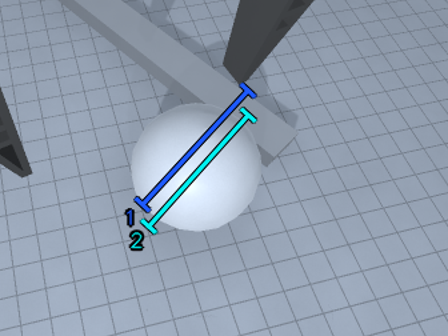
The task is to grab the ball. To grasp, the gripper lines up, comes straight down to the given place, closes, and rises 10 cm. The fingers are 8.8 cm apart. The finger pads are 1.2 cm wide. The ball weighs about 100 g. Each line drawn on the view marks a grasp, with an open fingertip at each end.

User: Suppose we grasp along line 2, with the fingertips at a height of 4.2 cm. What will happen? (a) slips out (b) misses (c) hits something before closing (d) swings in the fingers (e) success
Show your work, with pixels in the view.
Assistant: Open fingertips: (148, 226) and (248, 115)
Way in: clear.
The fingers overlap it by 2.7 cm from their tips.
Width at the pads: 6.5 cm
Once gripped, the pads press on it about 10° from head-on.
Weight: about 100 g
Center of mass: (194, 167), 0.4 cm horizontally from the middle of where it's gripped
The pads can hold that.
Answer: e
